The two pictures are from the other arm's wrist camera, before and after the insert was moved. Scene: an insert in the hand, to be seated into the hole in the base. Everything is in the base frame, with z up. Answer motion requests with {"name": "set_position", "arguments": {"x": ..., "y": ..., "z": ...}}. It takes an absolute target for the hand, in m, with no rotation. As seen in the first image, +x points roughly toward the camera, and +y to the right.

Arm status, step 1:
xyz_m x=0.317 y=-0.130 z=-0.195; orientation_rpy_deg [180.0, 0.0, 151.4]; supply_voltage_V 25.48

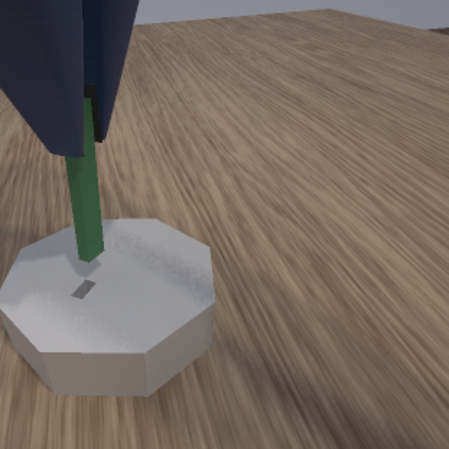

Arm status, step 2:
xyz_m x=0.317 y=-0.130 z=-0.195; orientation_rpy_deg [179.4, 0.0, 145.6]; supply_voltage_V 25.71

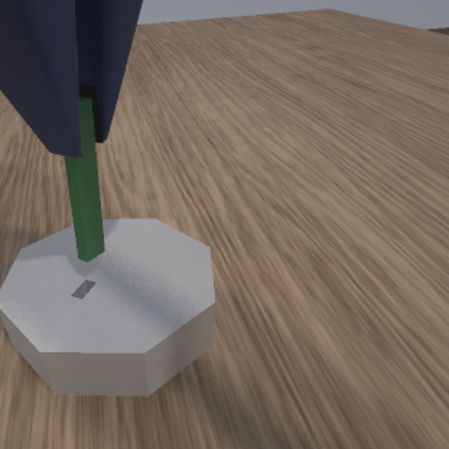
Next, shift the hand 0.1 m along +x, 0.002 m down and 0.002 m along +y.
{"name": "set_position", "arguments": {"x": 0.417, "y": -0.128, "z": -0.197}}
